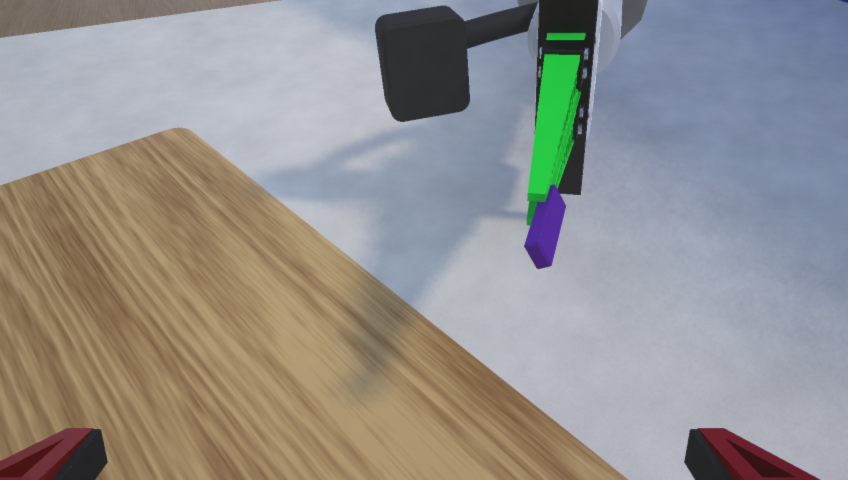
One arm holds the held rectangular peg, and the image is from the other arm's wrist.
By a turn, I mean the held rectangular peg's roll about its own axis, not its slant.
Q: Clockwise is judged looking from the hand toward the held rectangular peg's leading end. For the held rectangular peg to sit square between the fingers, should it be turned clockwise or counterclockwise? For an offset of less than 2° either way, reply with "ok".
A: Counterclockwise
